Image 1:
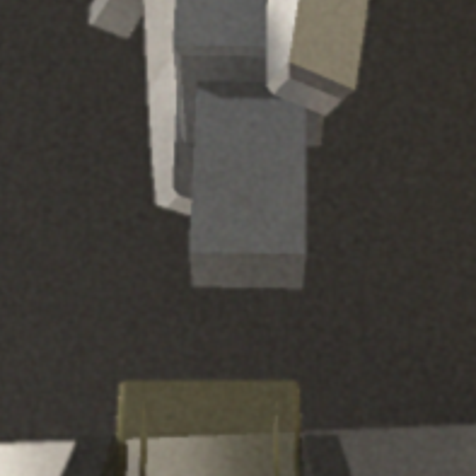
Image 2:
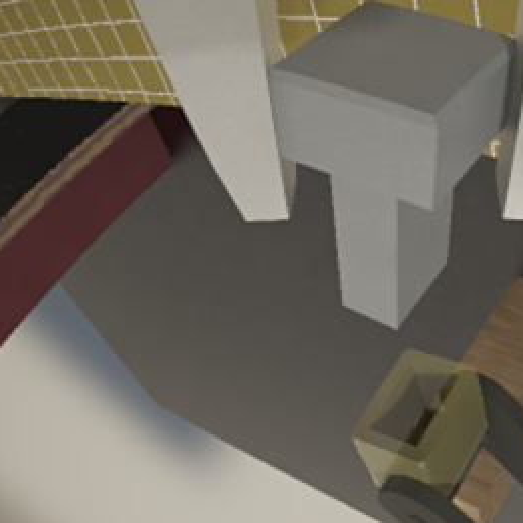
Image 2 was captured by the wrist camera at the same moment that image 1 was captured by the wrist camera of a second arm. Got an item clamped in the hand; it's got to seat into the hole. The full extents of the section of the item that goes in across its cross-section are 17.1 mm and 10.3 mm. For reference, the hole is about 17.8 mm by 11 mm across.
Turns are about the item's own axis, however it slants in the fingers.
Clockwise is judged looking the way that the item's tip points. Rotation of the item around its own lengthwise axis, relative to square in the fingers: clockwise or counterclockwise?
clockwise

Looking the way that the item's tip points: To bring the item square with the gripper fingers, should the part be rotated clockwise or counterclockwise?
counterclockwise

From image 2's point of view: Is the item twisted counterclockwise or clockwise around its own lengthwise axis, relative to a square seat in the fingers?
clockwise
